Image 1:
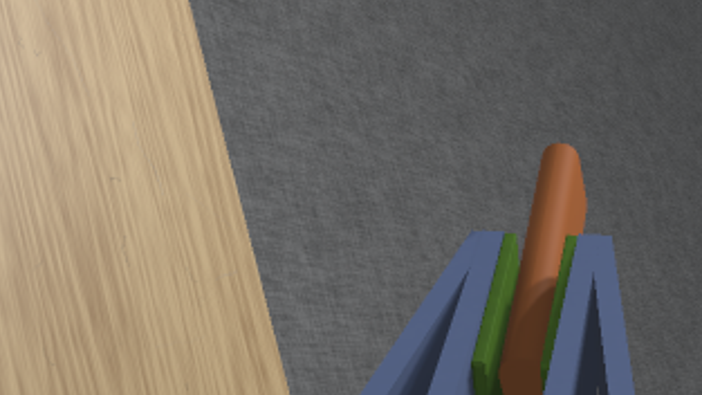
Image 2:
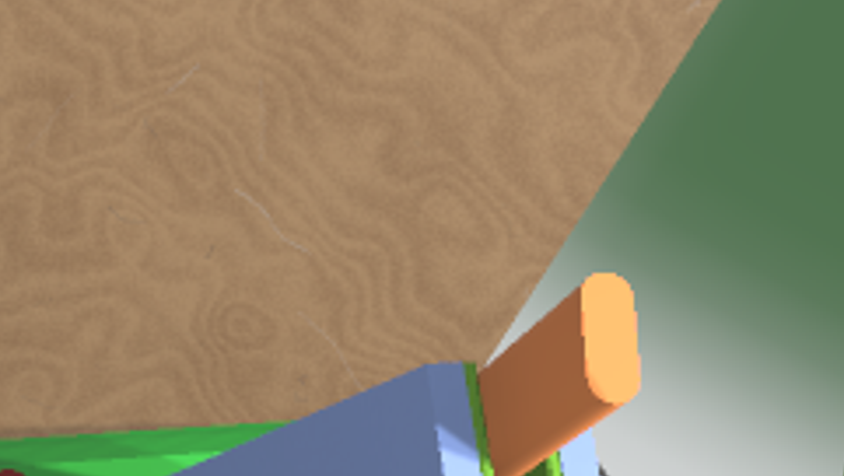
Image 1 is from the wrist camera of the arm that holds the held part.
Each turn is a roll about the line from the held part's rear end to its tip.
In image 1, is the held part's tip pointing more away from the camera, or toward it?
Away

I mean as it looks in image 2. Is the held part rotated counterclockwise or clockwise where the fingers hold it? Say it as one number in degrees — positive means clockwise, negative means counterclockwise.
+6
